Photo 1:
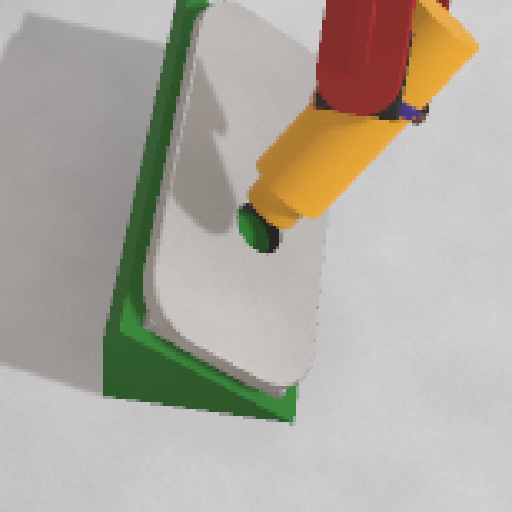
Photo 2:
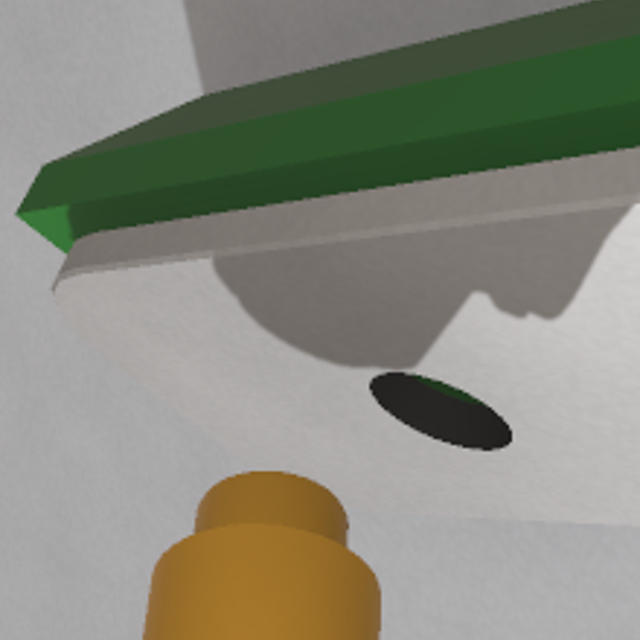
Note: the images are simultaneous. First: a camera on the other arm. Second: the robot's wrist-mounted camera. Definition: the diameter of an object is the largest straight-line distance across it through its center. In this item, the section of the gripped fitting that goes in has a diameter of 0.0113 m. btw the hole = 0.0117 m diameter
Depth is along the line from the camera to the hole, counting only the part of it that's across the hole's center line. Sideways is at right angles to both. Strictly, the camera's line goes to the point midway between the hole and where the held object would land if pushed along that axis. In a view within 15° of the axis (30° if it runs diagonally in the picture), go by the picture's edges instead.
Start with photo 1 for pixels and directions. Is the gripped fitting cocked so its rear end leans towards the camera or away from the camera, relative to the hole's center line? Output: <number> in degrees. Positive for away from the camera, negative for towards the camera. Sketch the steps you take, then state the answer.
If it were straight, the gripped fitting would be seen about 50° from end-on
It's seen about 71° from end-on
Its rear end leans 71 - 50 = 21° away from the camera, so its tip points towards the camera
=> 21

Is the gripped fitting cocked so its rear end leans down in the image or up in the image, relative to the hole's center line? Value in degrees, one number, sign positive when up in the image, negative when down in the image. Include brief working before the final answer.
Tip at x=268, y=210
50 mm back along its center line: x=443, y=22
If it were straight, that would be at x=452, y=86
The difference has a component of 60.5 px up in the image
At about 5.61 px/mm, that's 60.5 / 5.61 = 10.8 mm
Its rear end leans asin(10.8 / 50) = 12° that way, so its tip points down in the image
=> 12

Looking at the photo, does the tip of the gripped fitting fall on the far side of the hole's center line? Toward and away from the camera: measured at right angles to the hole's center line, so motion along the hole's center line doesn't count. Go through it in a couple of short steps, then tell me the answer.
Photo 1: tip at x=268, y=210, hole at x=259, y=227
Photo 2: tip at x=272, y=514, hole at x=440, y=412
Let g be the gap along the axis, d the offset away from photo 1's camera, and s the offset downward in photo 1
s ≈ -1.9 mm
In photo 1 it looks 3.4 mm out along the axis: 0.76 g + 0.65 d = 3.4
In photo 2 it looks -9.0 mm across the axis (right is positive): 0.97 d + 0.22 s = -9.0
Solving: g = 12.0 mm, d = -8.8 mm
=> No

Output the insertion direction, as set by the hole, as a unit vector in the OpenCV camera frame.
[-0.62, 0.44, 0.65]

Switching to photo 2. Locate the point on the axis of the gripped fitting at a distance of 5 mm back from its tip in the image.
x=267, y=576

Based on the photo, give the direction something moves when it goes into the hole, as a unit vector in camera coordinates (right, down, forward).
[0.37, -0.73, 0.57]

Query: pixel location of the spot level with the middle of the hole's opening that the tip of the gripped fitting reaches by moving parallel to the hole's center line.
x=331, y=368

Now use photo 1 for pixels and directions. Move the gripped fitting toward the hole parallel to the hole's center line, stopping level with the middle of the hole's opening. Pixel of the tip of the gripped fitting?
x=230, y=235

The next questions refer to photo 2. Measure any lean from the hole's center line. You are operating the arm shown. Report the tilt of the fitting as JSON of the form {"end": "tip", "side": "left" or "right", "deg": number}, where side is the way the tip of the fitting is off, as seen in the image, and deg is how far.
{"end": "tip", "side": "left", "deg": 16}

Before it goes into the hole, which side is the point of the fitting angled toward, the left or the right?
It's angled toward the left.
